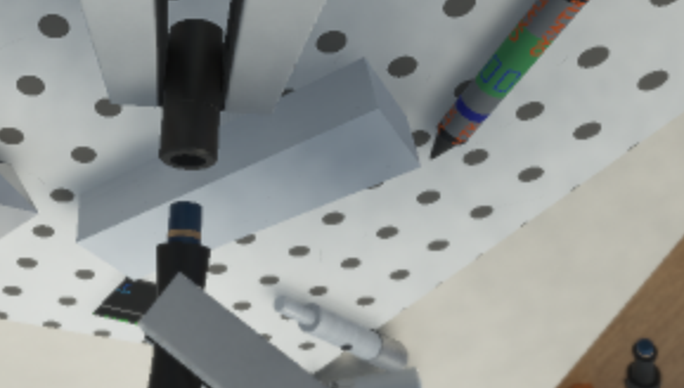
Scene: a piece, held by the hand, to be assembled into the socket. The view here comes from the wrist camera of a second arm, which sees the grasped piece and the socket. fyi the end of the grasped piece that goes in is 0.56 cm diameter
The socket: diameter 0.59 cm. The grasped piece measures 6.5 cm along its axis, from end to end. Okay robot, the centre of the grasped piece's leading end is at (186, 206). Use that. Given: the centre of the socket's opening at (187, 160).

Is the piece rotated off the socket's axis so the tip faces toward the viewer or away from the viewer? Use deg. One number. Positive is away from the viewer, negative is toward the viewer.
0
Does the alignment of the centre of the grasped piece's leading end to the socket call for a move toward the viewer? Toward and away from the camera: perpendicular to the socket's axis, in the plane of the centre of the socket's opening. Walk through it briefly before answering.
Tip at (186, 206), socket at (187, 160)
Gap along the axis ≈ 6.1 mm
Pushed straight in, it lands at (188, 172)
Its miss has a component of 11.2 px away from the viewer
Scale that way ≈ 2.05 px/mm
Offset = 11.2 / 2.05 = 5.5 mm
So: Yes
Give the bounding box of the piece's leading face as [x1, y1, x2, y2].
[169, 200, 203, 210]
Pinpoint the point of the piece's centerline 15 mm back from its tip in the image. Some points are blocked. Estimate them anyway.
(180, 294)
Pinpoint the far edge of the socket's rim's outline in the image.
(187, 166)
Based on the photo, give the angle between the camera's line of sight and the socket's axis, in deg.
69
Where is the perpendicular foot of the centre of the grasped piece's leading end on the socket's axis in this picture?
(185, 196)
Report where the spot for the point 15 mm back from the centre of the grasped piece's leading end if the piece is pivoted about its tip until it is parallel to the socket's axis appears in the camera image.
(180, 294)
